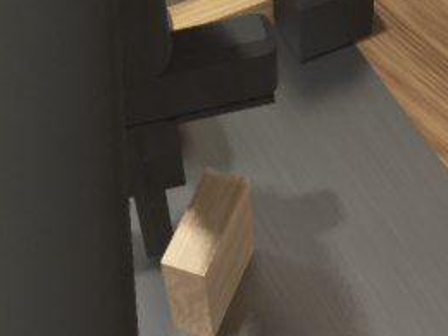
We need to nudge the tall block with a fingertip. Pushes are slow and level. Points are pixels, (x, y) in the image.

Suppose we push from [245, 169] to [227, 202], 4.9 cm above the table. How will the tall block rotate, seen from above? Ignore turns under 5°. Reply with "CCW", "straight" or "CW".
straight
